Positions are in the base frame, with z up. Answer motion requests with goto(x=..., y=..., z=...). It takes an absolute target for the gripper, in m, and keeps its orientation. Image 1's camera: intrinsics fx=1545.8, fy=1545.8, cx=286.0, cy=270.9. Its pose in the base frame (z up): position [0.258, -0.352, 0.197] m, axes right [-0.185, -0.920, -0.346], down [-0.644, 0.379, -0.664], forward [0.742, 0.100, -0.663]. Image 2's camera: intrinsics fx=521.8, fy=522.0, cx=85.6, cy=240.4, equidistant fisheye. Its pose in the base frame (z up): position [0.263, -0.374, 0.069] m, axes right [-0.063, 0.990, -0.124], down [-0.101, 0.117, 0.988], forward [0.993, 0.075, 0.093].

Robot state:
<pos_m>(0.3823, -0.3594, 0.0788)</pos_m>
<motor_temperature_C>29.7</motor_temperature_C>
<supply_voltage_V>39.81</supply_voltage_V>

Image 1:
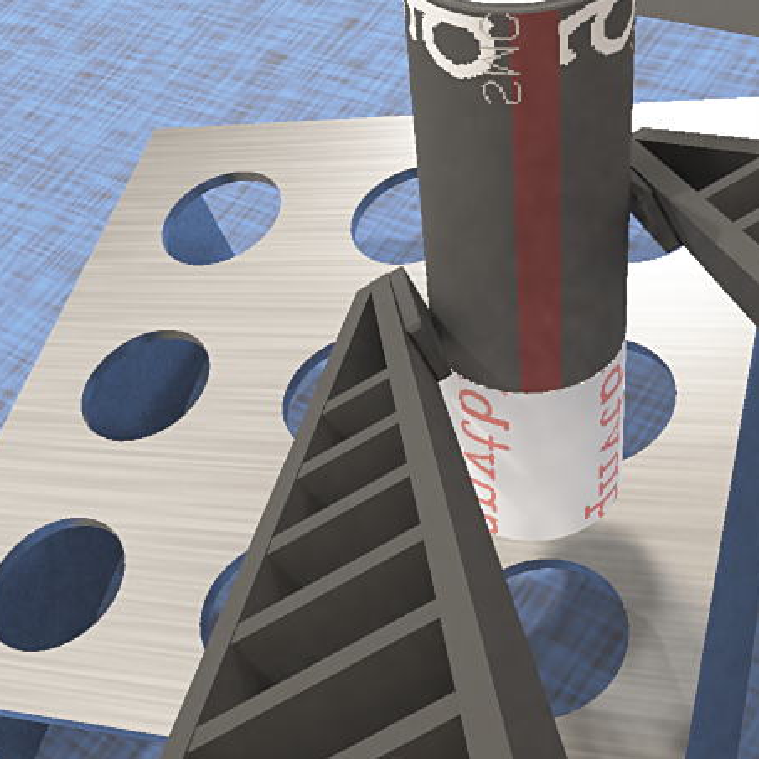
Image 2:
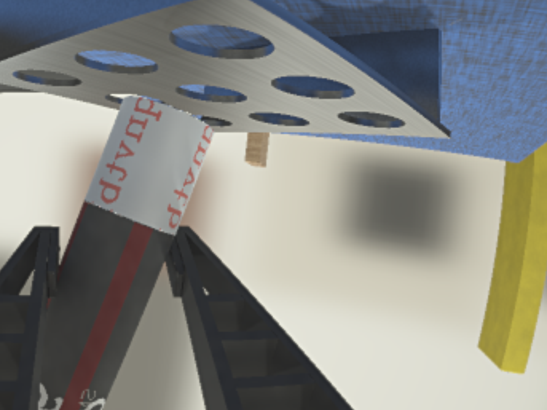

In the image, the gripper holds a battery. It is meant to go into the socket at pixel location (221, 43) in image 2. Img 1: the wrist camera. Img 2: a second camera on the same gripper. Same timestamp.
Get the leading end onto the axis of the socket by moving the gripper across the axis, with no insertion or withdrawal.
goto(x=0.3705, y=-0.3528, z=0.0788)
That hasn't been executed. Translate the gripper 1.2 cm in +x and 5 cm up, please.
goto(x=0.3943, y=-0.3594, z=0.1288)
